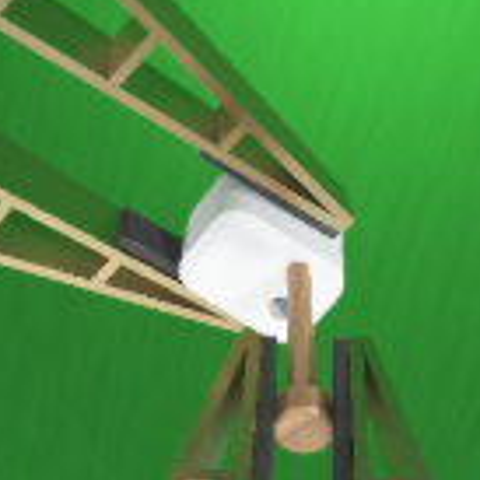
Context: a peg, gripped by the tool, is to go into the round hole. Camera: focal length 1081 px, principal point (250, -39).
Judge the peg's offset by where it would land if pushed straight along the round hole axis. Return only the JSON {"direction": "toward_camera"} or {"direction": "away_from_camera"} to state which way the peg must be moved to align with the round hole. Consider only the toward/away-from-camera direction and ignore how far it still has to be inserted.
{"direction": "away_from_camera"}
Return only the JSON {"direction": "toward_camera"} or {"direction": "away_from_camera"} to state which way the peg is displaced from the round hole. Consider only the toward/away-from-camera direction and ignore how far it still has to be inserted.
{"direction": "toward_camera"}
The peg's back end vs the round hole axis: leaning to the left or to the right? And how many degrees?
Right, 2°
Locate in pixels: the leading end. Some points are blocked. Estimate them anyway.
(298, 270)
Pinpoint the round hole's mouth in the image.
(281, 309)
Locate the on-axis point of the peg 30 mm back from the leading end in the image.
(303, 408)
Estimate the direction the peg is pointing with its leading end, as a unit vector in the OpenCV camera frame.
[0.02, -0.38, 0.93]
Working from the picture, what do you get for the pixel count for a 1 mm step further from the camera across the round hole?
4.9
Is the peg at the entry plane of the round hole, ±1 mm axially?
Yes
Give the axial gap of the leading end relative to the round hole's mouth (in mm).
0.3 mm
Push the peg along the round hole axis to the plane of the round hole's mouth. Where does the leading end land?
(298, 269)
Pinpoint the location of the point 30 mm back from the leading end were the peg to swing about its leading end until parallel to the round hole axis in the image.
(294, 402)
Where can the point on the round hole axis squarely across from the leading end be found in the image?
(281, 310)
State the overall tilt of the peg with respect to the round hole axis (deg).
3°
